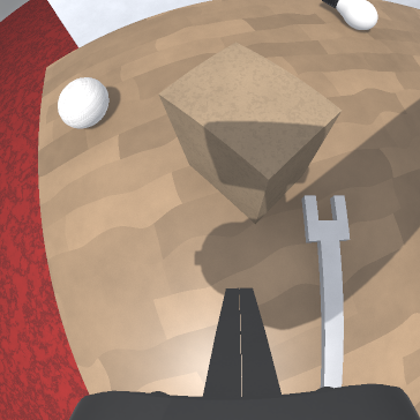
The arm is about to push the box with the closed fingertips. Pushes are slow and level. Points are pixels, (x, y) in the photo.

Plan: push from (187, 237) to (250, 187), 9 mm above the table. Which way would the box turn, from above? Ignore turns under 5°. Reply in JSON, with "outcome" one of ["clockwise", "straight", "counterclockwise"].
{"outcome": "counterclockwise"}
